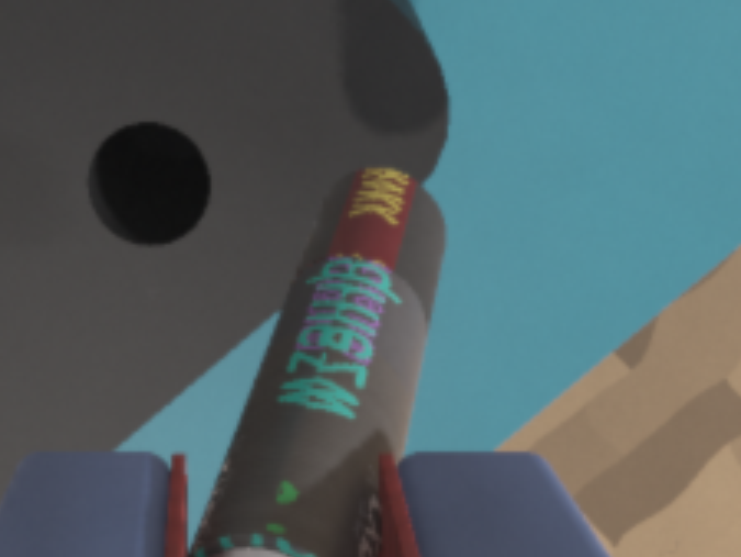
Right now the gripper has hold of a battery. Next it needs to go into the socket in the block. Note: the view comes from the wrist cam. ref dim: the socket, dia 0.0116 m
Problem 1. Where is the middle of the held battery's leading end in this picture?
(382, 225)
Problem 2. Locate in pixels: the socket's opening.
(149, 184)
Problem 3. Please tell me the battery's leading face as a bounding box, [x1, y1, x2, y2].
[322, 168, 444, 282]
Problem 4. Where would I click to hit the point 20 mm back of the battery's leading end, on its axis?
(341, 367)
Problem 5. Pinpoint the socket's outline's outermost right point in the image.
(210, 189)
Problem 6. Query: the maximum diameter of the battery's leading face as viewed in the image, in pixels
127
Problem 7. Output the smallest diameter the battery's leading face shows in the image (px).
109
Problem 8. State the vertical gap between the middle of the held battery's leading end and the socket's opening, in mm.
14
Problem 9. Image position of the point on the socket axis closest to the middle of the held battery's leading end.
(133, 236)
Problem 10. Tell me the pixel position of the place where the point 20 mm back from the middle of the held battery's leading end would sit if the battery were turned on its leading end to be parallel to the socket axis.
(402, 324)
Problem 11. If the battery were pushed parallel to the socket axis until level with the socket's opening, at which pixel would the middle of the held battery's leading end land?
(372, 173)
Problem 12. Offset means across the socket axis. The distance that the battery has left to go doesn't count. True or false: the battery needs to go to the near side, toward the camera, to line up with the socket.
False
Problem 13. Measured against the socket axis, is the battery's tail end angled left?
Yes
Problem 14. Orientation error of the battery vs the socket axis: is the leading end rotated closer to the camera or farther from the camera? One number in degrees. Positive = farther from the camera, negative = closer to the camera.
-10.7
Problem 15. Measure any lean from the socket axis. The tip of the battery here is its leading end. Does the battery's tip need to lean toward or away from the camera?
It needs to lean away from the camera.
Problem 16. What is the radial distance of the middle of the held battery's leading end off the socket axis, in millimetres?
21
